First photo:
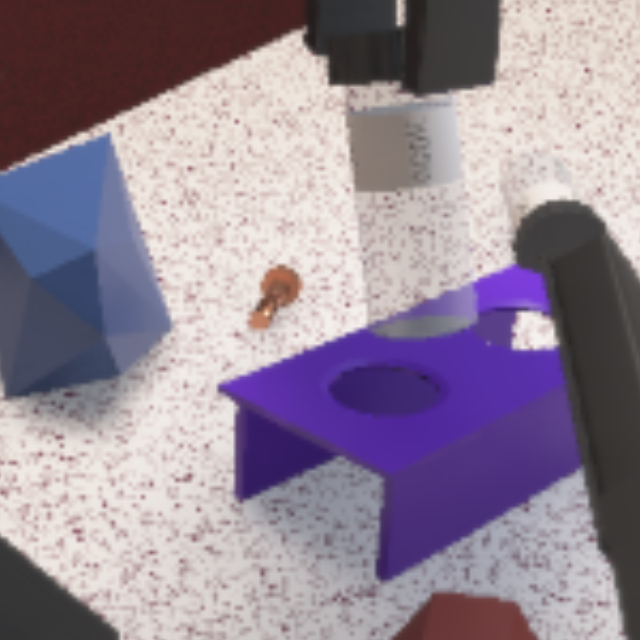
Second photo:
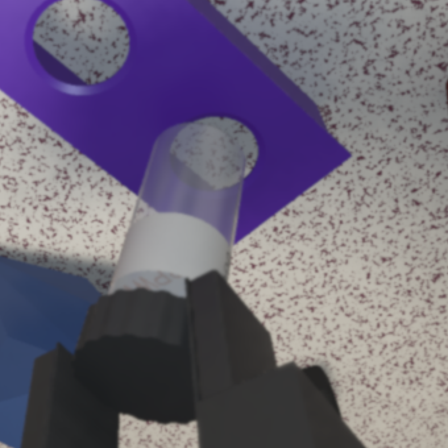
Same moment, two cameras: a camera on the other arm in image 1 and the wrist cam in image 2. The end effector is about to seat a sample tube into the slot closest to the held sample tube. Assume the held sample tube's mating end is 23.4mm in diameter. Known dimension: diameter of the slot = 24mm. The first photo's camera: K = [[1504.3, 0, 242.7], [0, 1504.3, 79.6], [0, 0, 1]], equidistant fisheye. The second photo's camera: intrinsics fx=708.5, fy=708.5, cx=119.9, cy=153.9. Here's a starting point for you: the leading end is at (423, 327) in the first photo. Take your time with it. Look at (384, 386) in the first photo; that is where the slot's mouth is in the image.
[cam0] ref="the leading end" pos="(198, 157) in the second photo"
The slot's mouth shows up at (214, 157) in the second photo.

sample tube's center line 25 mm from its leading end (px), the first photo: (411, 213)
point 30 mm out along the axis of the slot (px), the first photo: (393, 257)
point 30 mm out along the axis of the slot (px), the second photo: (225, 226)
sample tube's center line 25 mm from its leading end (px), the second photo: (182, 228)
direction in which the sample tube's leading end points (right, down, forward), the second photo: [0.23, -0.64, 0.73]
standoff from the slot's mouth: 11.8 mm
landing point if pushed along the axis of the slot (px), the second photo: (195, 133)
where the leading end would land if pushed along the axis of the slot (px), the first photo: (419, 376)
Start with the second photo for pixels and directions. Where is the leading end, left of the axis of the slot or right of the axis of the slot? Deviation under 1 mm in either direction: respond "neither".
left
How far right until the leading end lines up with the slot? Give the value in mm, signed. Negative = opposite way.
3.8
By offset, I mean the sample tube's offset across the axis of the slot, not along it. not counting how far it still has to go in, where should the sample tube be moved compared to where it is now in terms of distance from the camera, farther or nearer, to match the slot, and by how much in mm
farther, 8.5 mm
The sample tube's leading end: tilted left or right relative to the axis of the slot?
right
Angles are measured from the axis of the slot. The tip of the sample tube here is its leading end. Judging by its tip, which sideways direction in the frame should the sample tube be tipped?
Left
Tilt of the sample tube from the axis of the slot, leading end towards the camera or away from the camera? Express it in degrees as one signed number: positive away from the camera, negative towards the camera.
-7
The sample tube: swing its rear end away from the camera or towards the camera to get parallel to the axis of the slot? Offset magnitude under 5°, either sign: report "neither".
towards
